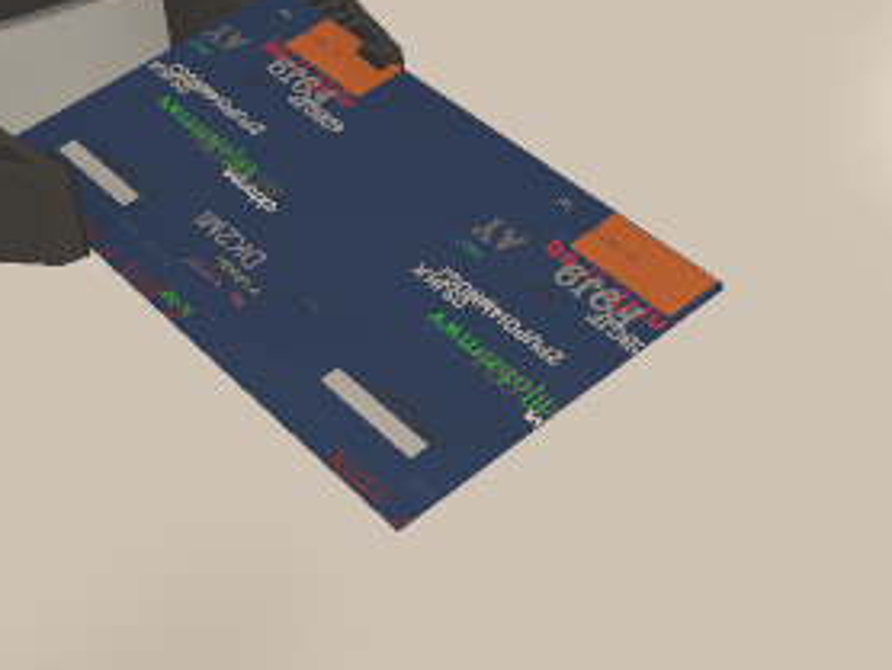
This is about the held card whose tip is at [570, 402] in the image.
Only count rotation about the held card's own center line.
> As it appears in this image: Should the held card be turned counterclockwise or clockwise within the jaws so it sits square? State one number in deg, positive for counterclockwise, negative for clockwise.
-10

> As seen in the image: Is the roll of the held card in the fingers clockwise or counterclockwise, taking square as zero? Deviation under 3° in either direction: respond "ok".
Counterclockwise

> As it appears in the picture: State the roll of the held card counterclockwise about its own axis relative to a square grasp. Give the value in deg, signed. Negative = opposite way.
10

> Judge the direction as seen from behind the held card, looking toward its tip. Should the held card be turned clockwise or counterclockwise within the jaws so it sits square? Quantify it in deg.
10° counterclockwise
